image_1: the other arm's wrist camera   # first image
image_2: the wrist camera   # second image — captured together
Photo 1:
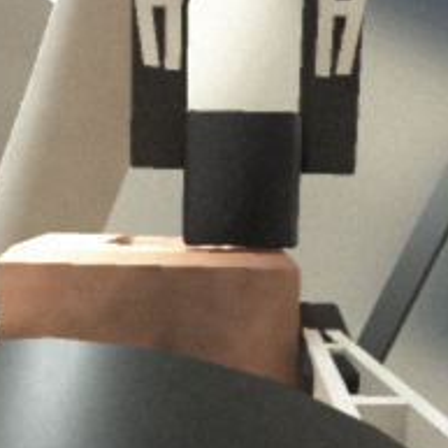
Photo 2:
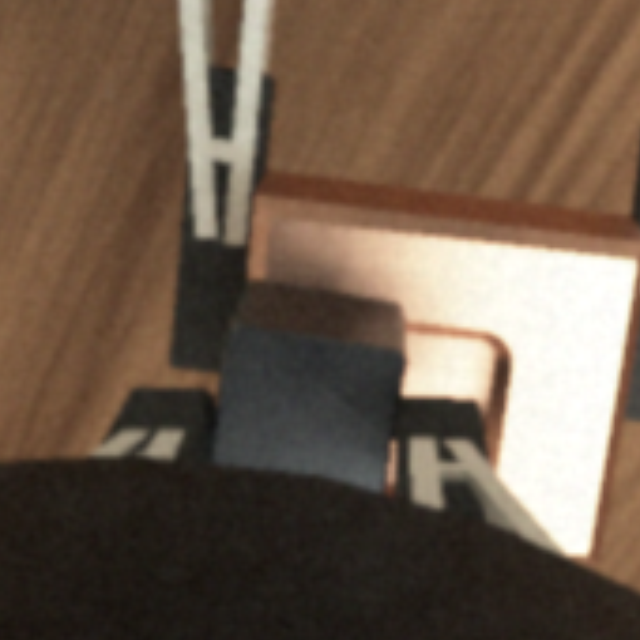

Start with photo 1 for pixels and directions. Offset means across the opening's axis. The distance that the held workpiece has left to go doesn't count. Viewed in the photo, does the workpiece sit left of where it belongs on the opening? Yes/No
No

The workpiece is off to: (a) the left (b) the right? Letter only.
b

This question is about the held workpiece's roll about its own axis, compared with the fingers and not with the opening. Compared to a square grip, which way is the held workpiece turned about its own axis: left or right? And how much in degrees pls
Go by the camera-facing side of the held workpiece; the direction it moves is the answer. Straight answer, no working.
Left, 7.7°

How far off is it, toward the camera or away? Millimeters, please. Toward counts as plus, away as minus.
+6 mm

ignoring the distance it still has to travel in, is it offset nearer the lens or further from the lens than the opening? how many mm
nearer the lens, 6 mm

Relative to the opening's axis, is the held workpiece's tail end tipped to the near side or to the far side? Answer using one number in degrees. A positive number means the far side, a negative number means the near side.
0.7

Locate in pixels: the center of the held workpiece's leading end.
(240, 244)

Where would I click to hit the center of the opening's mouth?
(176, 242)

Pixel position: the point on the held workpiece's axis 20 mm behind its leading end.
(243, 130)

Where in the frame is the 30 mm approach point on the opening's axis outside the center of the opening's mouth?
(179, 73)

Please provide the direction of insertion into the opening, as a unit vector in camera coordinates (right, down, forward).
[-0.03, 0.98, 0.18]

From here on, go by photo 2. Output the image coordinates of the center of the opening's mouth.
(403, 420)

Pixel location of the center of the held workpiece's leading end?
(314, 367)

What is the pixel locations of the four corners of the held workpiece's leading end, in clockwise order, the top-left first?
(247, 280), (402, 306), (377, 450), (227, 427)

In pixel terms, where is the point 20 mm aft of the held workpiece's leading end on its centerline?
(306, 417)

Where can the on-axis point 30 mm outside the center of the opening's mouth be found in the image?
(405, 504)

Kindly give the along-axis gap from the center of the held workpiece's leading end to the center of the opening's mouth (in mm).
0 mm

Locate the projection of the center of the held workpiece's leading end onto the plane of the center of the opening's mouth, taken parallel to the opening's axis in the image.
(314, 366)

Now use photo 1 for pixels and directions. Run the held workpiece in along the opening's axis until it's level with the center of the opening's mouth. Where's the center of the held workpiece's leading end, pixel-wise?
(240, 246)

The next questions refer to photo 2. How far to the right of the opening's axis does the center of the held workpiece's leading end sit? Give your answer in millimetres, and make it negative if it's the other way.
-11
